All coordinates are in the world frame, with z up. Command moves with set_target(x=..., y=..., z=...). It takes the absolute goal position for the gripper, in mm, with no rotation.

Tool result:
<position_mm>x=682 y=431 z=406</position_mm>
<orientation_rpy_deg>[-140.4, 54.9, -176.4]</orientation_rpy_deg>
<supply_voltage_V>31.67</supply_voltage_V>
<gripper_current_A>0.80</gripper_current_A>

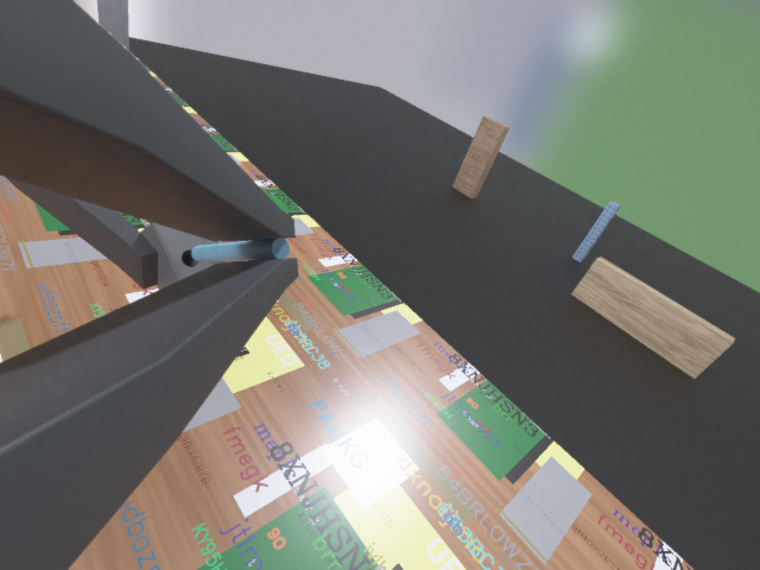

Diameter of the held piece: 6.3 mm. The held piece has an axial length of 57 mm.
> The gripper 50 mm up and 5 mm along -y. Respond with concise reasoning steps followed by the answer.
Now at x=682 y=431 z=406
Move by x=0 y=-5 z=50
x: 682 + 0 = 682
y: 431 - 5 = 426
z: 406 + 50 = 456
Answer: set_target(x=682, y=426, z=456)
